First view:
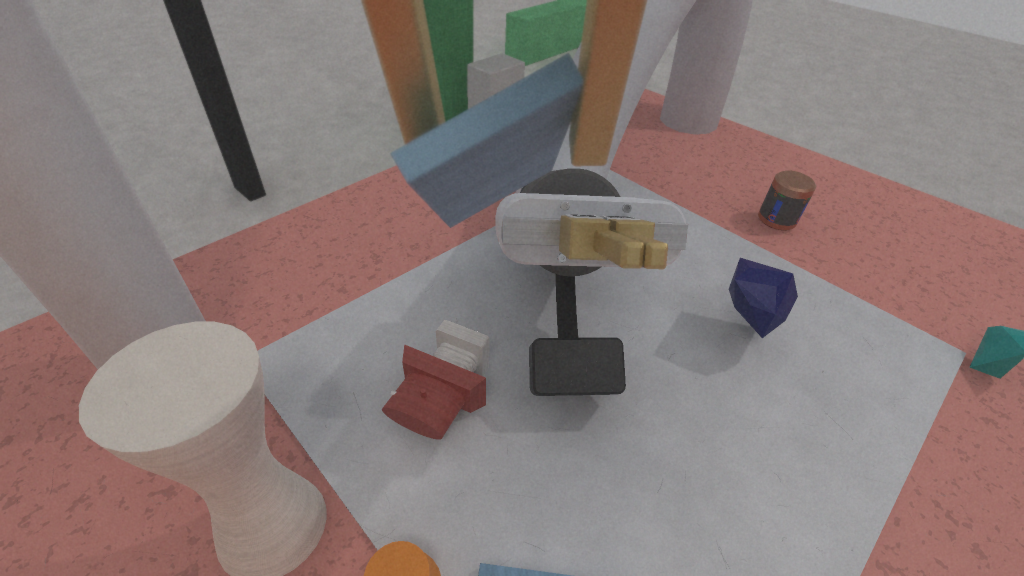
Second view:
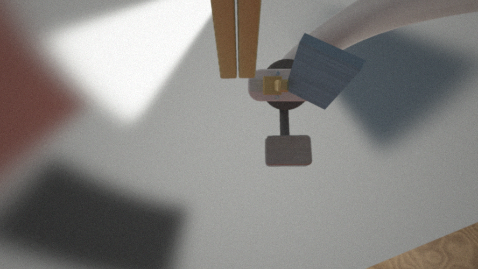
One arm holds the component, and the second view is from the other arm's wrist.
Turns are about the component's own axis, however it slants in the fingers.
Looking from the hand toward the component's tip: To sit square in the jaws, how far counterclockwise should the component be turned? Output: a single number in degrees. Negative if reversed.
-28

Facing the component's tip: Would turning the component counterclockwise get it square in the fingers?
Yes

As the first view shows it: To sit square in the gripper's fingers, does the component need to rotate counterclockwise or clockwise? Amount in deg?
28° clockwise
